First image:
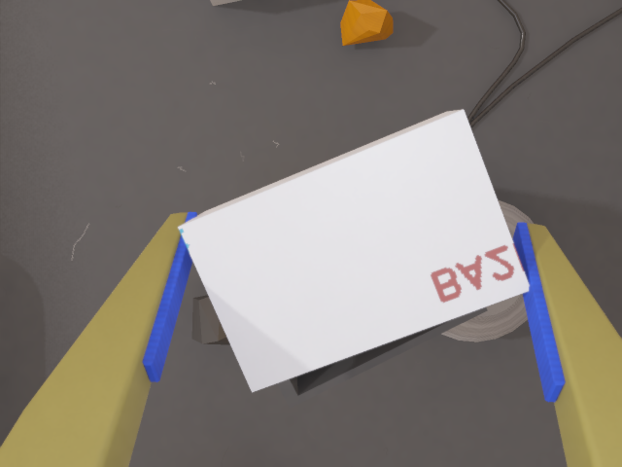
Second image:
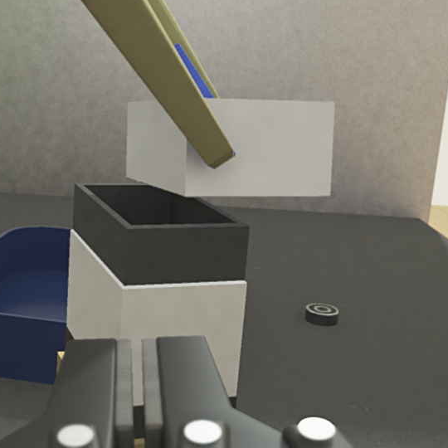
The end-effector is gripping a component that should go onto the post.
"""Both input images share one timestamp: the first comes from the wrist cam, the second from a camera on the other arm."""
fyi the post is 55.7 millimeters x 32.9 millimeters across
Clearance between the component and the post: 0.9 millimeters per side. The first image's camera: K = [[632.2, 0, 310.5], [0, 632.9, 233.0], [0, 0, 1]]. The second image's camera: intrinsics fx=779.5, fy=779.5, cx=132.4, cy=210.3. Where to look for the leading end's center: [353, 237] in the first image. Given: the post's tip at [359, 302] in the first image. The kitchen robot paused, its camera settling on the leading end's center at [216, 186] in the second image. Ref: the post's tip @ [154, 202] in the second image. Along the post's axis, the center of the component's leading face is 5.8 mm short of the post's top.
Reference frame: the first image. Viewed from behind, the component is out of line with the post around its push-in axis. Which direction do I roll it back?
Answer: Counterclockwise
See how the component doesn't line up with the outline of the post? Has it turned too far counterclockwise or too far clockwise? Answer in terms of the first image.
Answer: clockwise
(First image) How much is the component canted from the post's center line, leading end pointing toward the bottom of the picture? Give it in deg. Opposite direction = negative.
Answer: -3
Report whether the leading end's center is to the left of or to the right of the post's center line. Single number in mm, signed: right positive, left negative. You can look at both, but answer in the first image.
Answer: -2.4
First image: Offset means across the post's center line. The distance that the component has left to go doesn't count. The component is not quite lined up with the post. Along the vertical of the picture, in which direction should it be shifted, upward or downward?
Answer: Downward
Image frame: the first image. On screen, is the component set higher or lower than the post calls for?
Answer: higher
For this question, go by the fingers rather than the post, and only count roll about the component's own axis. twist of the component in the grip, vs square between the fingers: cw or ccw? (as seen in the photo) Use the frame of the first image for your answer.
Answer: ccw
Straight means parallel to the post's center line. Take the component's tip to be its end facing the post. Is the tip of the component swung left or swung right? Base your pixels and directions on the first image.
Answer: It's swung right.
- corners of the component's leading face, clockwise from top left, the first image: [205, 211], [446, 111], [503, 263], [267, 352]
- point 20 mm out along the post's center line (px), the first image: [370, 323]
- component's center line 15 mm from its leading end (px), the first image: [352, 249]
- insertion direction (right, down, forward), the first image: [-0.03, -0.12, 0.99]
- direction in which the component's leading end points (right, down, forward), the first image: [0.07, -0.17, 0.98]
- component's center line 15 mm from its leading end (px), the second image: [218, 132]
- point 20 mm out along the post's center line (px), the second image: [158, 132]
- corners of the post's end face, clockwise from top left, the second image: [74, 183], [173, 182], [249, 226], [127, 228]
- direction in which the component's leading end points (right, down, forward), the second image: [-0.02, 0.99, 0.11]
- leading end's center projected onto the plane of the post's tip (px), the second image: [215, 206]
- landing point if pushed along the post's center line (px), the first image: [350, 234]
